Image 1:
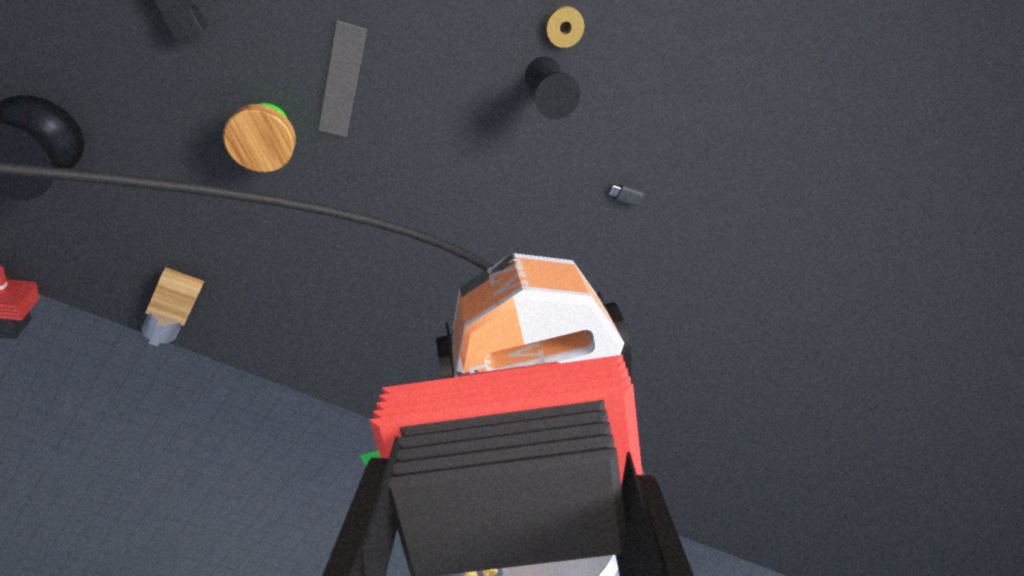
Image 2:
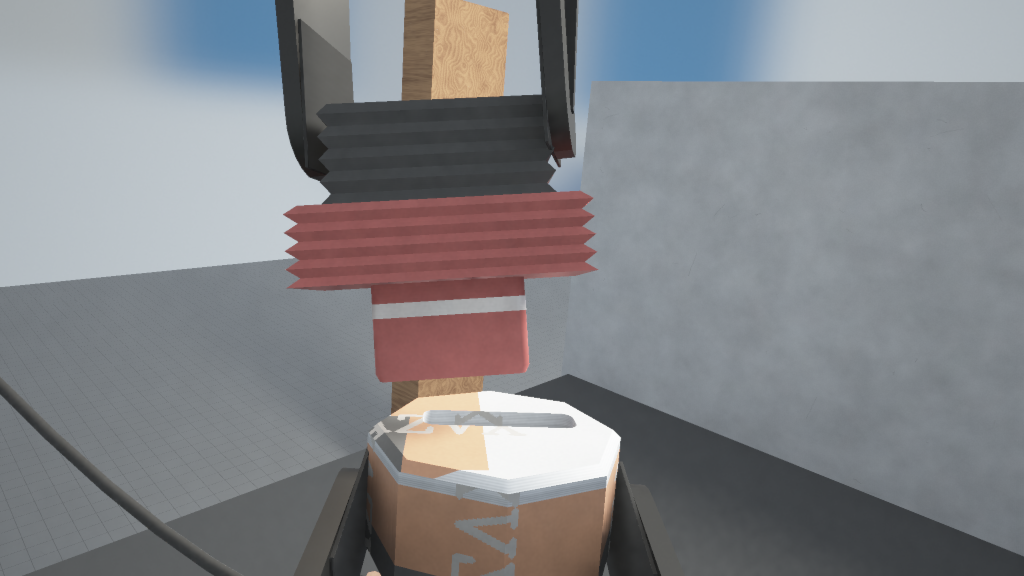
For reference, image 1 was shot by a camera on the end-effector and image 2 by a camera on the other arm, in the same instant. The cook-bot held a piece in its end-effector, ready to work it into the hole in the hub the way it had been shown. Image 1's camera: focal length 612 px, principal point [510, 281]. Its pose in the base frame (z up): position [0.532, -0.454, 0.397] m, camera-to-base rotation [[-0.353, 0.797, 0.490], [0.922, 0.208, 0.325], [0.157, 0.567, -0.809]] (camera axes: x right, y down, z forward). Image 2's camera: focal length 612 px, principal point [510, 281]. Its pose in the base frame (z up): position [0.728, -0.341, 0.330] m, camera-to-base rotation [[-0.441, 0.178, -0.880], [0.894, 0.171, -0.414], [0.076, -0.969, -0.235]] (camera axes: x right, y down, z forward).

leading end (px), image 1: [510, 380]
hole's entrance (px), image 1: [540, 353]
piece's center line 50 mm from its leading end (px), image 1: [508, 517]
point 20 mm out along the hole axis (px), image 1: [555, 400]
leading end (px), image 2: [453, 375]
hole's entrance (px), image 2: [500, 418]
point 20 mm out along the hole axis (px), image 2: [506, 320]
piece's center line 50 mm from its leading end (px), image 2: [439, 123]
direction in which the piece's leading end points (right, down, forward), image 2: [0.06, 1.00, -0.03]
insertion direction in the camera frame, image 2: [-0.06, 0.99, 0.12]
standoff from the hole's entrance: 8.5 mm
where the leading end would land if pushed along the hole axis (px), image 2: [451, 417]
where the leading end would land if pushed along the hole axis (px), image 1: [506, 361]
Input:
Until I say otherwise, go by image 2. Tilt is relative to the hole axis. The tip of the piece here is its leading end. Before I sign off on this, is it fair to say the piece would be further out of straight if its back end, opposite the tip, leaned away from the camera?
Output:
Yes
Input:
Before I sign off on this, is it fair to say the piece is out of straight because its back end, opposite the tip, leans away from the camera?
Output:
Yes
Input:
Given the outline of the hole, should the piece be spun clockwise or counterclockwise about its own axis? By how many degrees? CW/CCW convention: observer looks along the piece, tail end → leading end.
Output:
counterclockwise, 3 degrees
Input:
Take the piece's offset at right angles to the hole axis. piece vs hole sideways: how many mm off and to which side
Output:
9.6 mm, left
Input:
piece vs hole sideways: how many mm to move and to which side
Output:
9.6 mm, right
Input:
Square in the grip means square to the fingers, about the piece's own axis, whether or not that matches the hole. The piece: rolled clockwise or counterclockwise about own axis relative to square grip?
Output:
counterclockwise
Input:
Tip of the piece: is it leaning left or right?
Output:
Right.
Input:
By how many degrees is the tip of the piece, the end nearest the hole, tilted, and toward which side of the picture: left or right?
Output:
7° to the right
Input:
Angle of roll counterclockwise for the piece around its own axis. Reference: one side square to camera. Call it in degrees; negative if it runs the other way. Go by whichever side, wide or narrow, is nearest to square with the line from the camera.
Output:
-3
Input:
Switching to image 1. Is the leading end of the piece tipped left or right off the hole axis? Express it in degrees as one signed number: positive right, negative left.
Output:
+6
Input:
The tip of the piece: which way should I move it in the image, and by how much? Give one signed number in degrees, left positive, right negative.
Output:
6°
